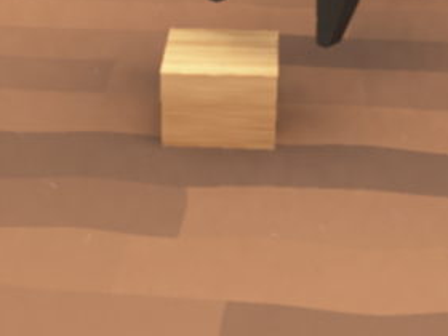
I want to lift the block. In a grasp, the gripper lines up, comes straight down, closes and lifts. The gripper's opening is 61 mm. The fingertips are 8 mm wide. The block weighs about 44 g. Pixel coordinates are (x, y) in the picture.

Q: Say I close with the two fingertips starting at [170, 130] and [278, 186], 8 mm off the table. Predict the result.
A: A finger hits the block on the way in.
